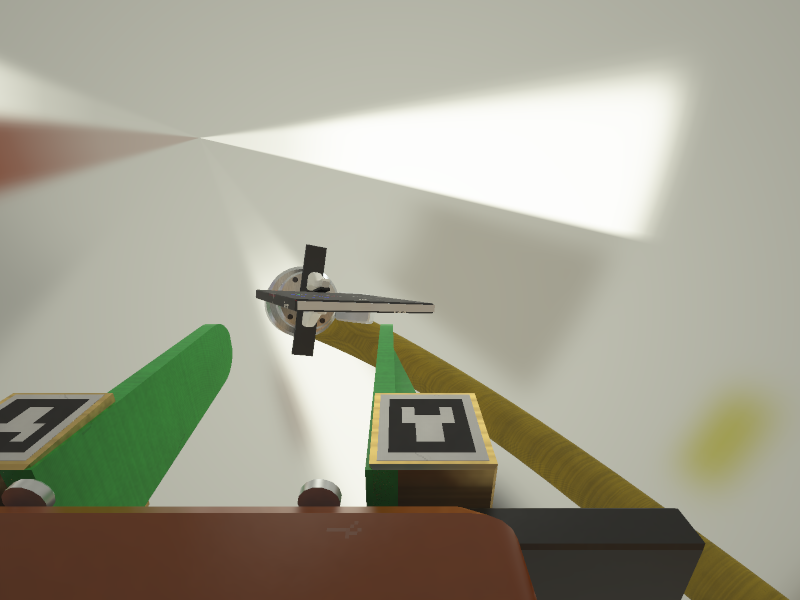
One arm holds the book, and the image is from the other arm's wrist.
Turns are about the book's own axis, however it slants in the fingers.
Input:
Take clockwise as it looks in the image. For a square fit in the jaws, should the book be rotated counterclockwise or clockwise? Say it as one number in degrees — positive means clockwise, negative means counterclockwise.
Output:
7
